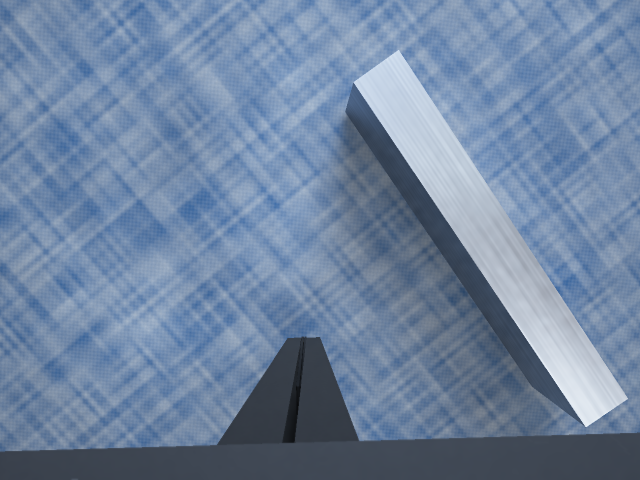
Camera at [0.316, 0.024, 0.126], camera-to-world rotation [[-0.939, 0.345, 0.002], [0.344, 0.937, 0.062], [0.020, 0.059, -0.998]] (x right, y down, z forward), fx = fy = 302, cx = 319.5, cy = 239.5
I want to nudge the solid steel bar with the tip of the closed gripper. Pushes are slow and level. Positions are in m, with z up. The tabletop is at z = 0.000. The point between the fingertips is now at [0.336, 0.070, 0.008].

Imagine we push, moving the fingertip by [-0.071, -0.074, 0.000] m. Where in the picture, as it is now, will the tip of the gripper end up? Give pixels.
[411, 105]

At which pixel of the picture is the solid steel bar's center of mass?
[475, 244]

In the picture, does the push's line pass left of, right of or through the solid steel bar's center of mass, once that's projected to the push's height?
Left of it

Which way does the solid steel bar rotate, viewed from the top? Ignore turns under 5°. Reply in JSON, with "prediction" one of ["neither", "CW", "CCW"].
{"prediction": "CW"}
